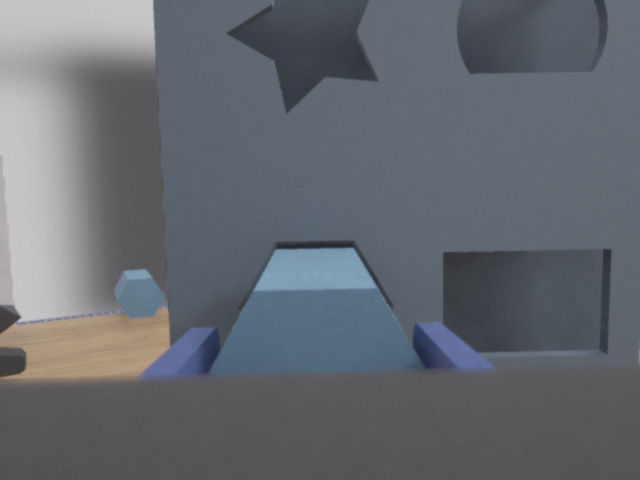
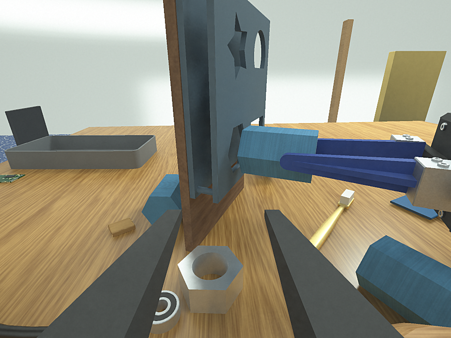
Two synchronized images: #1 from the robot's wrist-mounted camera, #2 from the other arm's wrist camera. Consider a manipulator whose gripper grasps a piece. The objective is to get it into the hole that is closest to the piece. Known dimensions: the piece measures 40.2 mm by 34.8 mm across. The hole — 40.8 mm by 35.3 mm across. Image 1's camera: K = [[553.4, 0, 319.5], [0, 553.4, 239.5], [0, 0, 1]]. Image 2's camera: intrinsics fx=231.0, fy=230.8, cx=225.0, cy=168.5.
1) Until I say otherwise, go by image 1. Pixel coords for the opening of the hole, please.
[315, 308]

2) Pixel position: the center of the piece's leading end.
[316, 314]

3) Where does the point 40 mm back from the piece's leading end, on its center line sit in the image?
[317, 365]

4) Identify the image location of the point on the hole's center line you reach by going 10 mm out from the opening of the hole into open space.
[316, 317]

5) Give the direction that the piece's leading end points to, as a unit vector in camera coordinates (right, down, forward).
[-0.01, -0.11, 0.99]

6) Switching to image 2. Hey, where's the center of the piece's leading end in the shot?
[245, 148]

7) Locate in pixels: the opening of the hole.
[237, 147]

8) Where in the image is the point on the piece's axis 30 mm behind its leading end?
[282, 152]

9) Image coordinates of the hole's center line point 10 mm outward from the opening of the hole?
[249, 149]

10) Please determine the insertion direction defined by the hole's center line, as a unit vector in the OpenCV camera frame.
[-0.92, -0.14, 0.36]

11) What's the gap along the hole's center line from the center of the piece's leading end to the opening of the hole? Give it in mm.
6.9 mm

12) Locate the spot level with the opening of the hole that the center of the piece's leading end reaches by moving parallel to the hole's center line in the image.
[237, 147]

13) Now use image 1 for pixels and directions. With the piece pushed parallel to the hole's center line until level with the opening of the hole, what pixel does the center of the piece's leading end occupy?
[315, 308]

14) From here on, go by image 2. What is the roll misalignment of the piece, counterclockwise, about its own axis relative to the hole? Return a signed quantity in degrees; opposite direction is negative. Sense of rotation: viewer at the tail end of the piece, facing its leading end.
0
